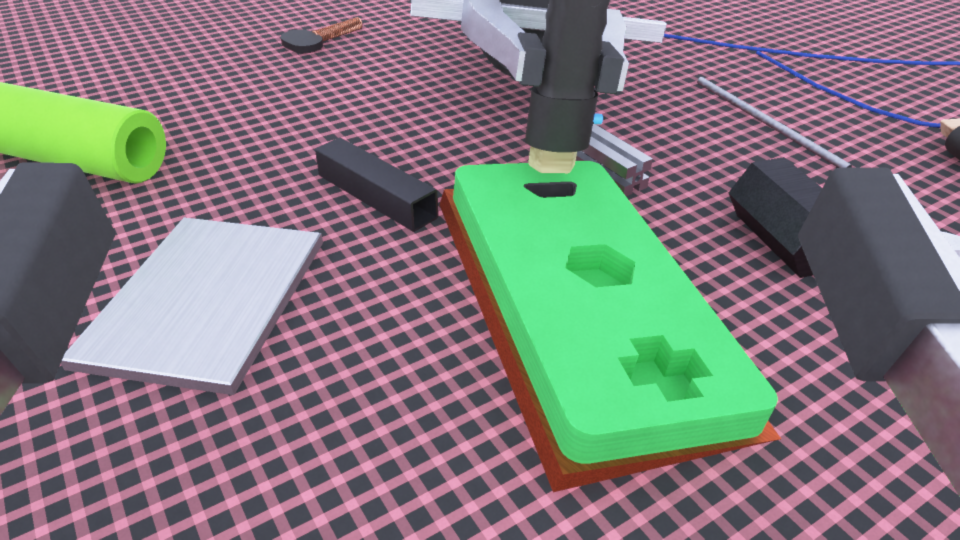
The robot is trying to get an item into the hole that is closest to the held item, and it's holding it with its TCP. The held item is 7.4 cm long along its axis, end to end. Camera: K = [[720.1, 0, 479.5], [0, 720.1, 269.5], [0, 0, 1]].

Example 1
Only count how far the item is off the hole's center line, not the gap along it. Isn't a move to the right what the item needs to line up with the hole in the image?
Yes
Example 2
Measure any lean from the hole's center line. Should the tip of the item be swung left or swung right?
It should be swung left.
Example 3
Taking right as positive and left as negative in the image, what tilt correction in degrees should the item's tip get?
-2°
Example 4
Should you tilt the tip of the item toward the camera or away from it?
away
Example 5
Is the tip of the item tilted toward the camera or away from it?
toward
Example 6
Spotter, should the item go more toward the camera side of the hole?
Yes
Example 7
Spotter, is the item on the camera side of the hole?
No
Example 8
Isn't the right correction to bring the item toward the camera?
Yes
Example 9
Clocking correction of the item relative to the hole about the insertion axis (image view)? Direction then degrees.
CCW 8 deg
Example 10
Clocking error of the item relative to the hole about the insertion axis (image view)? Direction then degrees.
CW 8 deg
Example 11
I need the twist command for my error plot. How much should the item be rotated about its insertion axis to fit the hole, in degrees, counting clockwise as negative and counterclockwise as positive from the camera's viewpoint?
8°
